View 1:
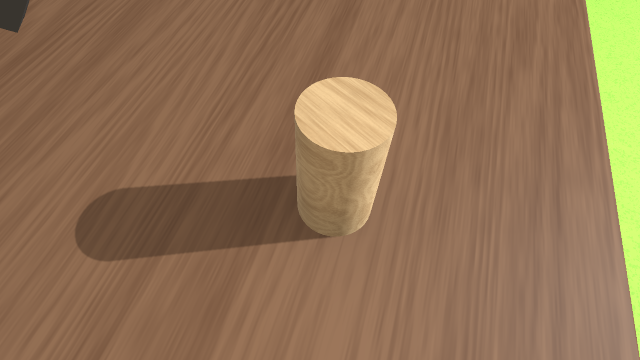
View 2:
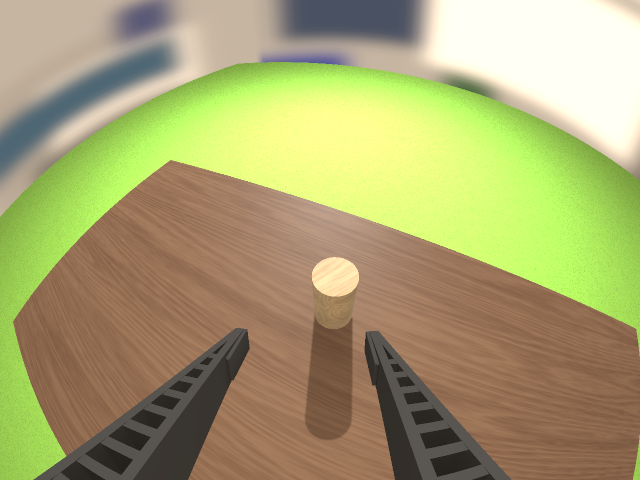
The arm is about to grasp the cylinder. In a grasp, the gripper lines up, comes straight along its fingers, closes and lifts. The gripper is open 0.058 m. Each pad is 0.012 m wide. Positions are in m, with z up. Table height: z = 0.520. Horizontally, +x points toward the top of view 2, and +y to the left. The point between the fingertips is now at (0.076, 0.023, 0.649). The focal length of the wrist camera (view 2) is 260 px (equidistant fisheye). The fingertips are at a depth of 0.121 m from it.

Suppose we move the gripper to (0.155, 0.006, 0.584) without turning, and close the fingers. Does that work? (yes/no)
yes
